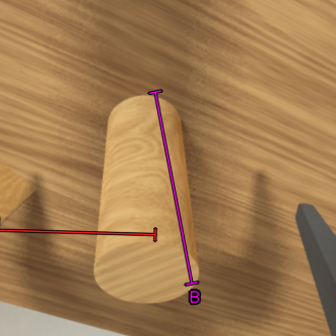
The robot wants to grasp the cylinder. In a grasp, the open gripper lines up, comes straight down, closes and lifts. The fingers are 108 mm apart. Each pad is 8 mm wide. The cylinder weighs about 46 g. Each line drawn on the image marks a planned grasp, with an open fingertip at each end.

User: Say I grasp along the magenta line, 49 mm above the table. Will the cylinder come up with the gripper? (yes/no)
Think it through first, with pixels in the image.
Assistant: Open fingertips: [155, 92] and [191, 283]
Way in: clear.
The fingers overlap it by 31 mm from their tips.
Width at the pads: 32 mm
Once gripped, the pads press on it about 15° from head-on.
Weight: about 46 g
Center of mass: [145, 186], 12 mm horizontally from the middle of where it's gripped
The pads can hold that.
Answer: yes
